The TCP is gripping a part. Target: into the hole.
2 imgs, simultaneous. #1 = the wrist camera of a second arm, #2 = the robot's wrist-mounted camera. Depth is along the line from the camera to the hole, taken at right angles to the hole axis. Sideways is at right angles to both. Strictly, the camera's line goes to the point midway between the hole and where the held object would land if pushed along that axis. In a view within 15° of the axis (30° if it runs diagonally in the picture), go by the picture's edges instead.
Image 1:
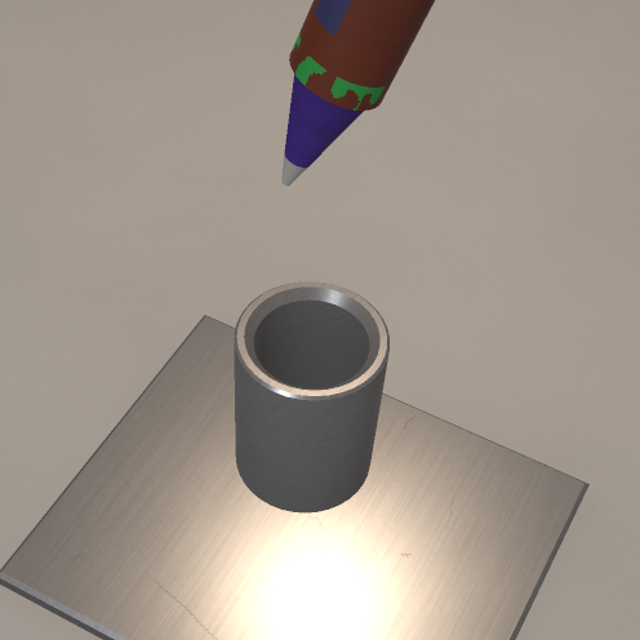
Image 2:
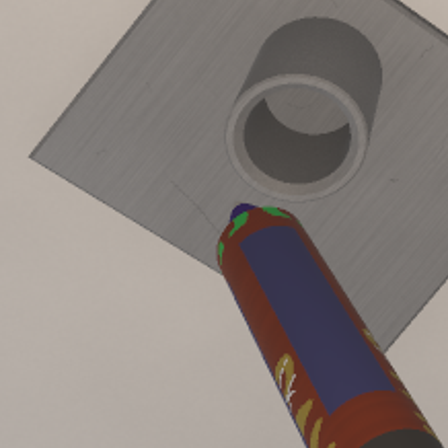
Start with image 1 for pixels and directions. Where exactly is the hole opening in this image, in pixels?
(312, 336)
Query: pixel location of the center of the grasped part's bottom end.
(285, 182)
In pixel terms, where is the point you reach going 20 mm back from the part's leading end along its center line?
(360, 26)
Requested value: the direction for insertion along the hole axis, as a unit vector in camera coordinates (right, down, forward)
[-0.03, 0.54, 0.84]
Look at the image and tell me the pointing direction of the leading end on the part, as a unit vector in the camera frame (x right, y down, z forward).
[-0.38, 0.57, 0.73]
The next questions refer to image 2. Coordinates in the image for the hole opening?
(296, 140)
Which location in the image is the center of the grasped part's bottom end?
(237, 204)
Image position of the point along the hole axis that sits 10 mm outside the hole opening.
(286, 167)
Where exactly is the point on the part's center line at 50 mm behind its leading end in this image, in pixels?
(339, 386)
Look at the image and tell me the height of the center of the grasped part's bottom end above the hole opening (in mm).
25.2 mm
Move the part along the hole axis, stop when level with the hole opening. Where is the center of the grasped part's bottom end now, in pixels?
(267, 130)
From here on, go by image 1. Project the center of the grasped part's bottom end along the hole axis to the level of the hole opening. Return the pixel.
(280, 331)
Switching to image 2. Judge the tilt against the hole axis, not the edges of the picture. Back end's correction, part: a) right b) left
b
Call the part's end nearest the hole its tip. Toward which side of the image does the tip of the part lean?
Left
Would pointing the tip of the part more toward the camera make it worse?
No
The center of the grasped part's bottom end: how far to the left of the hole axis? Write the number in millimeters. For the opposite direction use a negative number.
4.4
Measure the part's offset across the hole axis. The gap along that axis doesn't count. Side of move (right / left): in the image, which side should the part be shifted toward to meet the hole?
Right
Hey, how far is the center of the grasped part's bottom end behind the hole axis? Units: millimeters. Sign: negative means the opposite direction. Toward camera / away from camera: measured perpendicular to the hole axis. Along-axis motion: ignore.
0.0
